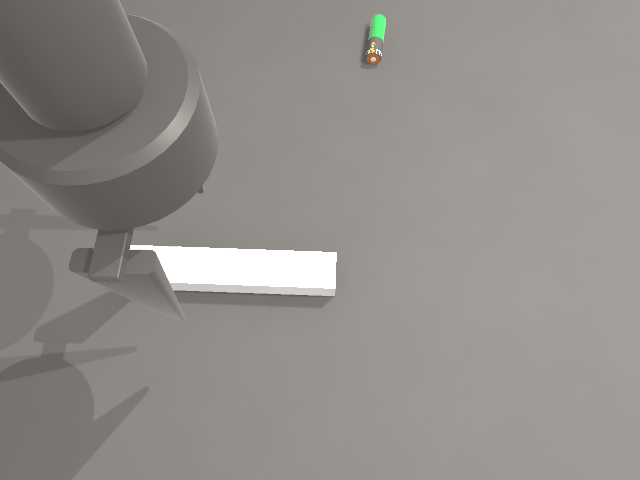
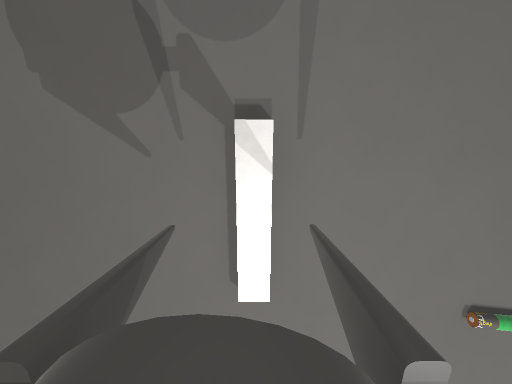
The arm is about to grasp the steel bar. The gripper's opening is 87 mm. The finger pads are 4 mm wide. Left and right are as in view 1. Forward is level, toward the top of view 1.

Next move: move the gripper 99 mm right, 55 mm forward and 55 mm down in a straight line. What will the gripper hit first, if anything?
The steel bar
